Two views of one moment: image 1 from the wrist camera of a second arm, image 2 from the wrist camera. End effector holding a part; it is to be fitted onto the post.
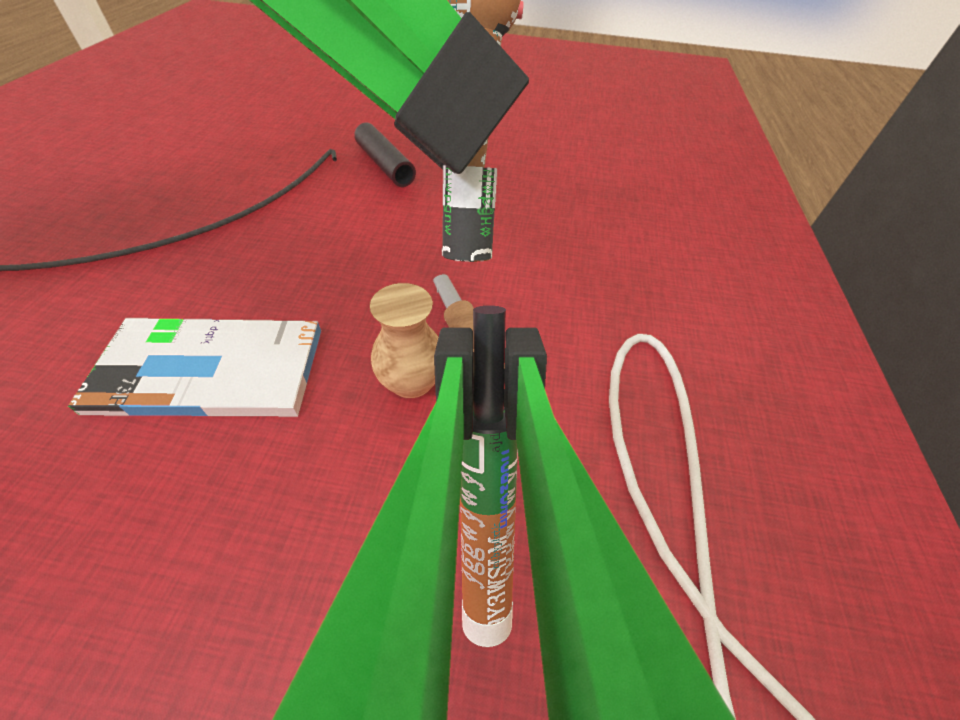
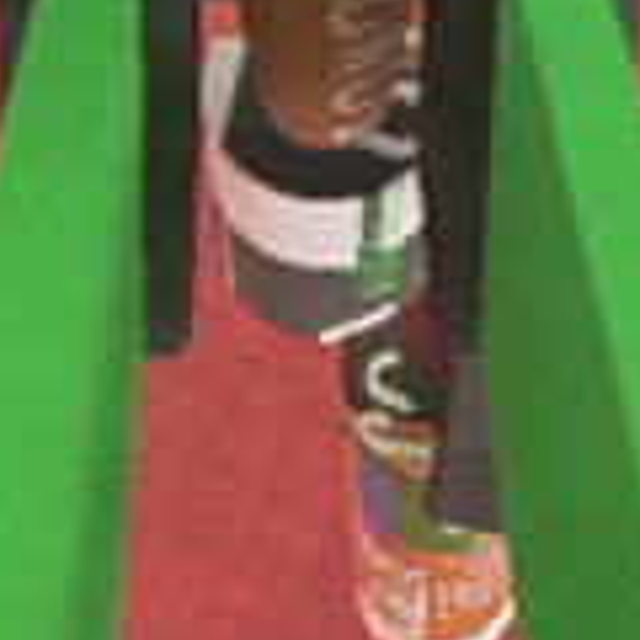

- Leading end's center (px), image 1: (467, 257)
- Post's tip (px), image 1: (489, 309)
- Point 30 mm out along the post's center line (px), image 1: (490, 168)
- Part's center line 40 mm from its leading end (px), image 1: (474, 57)
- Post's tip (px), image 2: (461, 238)
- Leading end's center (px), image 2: (325, 241)
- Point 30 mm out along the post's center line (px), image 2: (476, 36)
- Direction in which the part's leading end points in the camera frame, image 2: [0.00, 0.49, 0.87]
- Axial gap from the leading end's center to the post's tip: 10.9 mm
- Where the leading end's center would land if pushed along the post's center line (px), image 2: (330, 301)
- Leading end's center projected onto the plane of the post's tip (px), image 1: (467, 302)
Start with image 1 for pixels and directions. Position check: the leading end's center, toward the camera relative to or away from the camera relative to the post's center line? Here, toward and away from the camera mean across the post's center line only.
Away
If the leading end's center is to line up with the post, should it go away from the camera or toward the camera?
Toward
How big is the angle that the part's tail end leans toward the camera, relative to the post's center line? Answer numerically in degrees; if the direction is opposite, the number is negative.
+1
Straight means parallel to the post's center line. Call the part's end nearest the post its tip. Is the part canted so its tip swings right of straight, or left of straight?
Left
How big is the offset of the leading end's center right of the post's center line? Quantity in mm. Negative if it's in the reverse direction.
-5.3
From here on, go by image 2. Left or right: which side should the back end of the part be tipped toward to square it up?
Left
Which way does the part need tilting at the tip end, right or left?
Right
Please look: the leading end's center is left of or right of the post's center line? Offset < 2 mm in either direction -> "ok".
Left
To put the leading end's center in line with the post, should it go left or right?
Right
